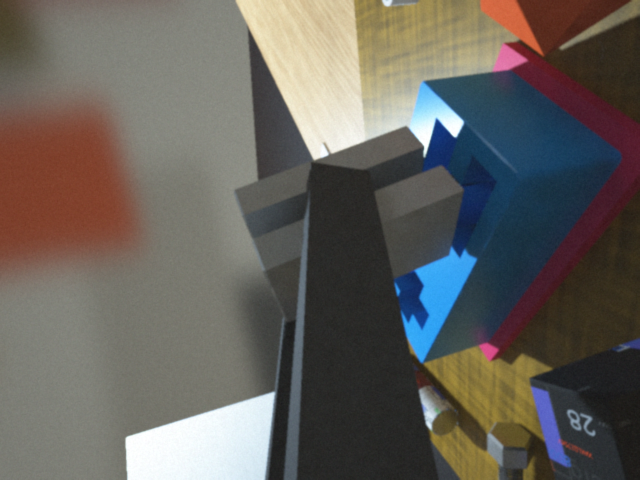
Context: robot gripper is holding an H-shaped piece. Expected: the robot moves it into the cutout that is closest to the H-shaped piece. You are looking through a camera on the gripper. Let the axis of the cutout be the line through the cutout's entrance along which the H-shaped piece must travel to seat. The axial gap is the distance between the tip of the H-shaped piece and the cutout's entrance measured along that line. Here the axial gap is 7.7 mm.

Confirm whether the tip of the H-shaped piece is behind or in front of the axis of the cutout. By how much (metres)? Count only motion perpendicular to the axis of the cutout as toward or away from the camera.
In front, 0.0002 m
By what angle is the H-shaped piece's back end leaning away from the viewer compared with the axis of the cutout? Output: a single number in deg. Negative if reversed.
7
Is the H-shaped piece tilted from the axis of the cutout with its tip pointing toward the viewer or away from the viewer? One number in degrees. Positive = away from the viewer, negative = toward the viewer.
-7
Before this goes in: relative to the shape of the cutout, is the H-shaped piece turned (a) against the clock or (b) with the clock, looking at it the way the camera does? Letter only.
b
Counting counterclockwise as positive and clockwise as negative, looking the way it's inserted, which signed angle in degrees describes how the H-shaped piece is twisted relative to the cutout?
-2°
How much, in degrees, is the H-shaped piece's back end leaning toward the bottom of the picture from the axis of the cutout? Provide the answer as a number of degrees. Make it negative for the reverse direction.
10
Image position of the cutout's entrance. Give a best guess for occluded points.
(448, 188)
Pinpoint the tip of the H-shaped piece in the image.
(430, 191)
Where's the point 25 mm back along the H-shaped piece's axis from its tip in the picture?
(367, 216)
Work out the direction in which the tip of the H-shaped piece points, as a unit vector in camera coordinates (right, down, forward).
[0.92, -0.37, 0.12]
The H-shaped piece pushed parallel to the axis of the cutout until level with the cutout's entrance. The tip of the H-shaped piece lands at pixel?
(448, 187)
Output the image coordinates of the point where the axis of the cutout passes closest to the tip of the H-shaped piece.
(429, 192)
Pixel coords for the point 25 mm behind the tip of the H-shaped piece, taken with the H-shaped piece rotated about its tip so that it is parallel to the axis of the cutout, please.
(366, 204)
